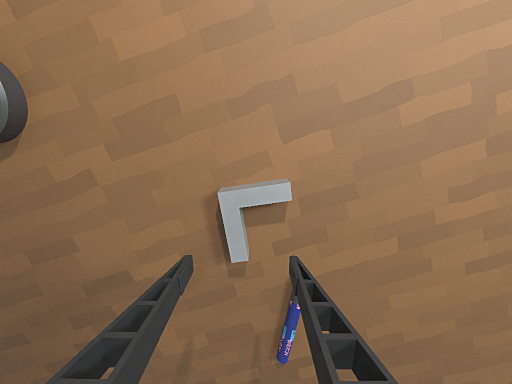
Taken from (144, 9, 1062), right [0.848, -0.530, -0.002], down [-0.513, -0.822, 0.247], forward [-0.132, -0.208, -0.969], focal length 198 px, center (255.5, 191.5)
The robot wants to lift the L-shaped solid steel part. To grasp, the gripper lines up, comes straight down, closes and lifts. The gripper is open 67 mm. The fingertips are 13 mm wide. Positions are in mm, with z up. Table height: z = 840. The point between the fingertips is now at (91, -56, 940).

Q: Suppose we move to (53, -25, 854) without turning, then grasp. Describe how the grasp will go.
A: A finger hits the L-shaped solid steel part on the way in.

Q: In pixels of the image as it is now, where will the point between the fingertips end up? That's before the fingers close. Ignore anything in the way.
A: (203, 212)
